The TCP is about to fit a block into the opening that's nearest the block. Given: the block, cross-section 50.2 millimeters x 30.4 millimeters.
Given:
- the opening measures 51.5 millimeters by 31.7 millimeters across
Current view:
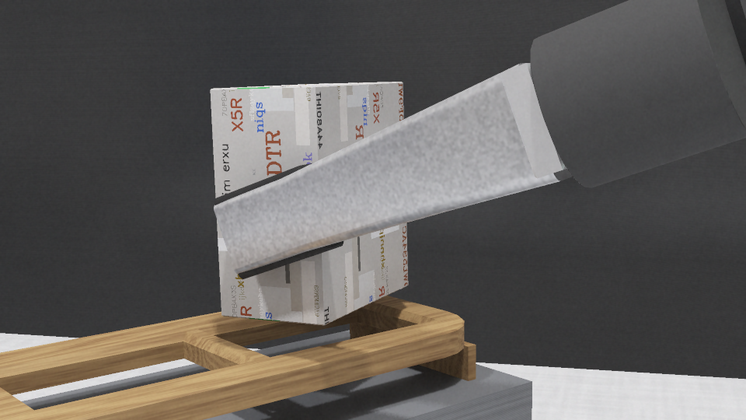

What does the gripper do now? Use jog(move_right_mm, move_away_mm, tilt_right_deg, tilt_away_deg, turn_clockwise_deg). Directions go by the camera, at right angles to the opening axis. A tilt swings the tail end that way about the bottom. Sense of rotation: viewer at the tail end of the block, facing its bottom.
jog(-0.5, 0.0, 1, -1, 25)
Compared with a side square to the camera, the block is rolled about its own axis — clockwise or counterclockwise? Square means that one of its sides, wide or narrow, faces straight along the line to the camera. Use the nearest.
Clockwise
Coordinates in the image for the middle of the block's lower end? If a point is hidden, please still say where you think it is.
(320, 300)
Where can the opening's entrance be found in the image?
(318, 324)
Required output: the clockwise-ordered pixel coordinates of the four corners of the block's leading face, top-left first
(221, 316), (316, 279), (408, 285), (324, 325)
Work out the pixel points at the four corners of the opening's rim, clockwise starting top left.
(207, 329), (356, 300), (427, 319), (272, 354)
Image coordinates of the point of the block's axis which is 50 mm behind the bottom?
(313, 117)
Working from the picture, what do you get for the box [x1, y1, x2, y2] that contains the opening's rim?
[207, 300, 427, 354]
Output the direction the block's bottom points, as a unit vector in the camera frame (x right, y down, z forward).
[0.03, 0.99, 0.13]
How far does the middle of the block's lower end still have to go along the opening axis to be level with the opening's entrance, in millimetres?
6.7 mm
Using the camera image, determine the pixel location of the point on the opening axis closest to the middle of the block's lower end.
(318, 300)
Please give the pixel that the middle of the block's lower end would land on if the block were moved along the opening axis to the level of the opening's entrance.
(320, 324)
